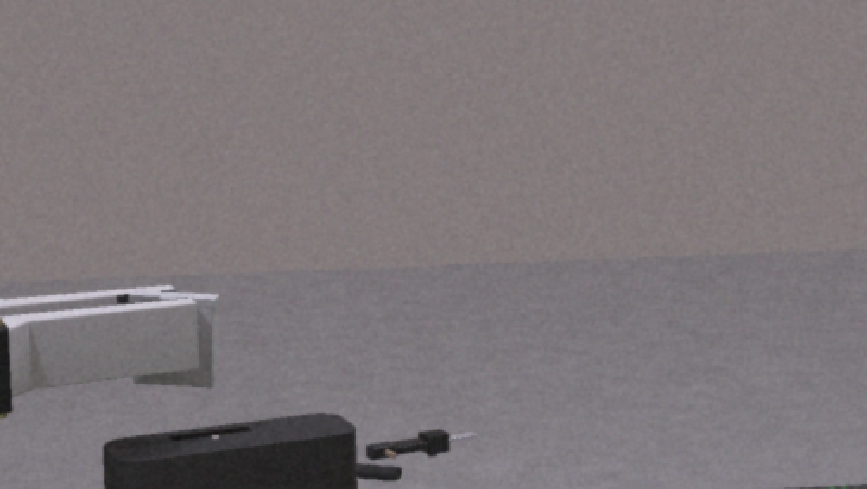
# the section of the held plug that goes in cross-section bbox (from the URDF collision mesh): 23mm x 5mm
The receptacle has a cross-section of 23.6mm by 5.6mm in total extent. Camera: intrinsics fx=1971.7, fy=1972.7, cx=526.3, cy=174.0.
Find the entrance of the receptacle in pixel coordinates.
(210, 433)

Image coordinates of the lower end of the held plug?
(175, 383)

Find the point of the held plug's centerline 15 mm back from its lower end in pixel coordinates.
(174, 332)

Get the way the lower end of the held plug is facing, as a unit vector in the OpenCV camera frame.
[-0.03, 0.98, 0.19]

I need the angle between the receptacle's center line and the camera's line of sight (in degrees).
75.0

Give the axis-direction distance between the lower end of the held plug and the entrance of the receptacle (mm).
15.7

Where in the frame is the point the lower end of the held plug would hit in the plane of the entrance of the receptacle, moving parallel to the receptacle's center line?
(177, 437)

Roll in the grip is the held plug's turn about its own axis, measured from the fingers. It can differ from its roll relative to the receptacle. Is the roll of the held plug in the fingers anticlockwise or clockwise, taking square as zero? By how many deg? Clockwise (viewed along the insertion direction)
30.8 deg clockwise

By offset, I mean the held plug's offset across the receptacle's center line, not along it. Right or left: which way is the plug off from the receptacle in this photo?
It's off to the left.

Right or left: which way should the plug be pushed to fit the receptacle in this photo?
It should be pushed to the right.

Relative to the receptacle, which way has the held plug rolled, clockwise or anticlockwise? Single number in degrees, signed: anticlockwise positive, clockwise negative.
-30.8

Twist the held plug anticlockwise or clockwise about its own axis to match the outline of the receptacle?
anticlockwise

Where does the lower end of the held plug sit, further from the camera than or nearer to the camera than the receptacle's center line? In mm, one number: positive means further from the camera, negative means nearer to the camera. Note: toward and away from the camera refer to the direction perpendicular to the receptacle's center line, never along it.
-1.8
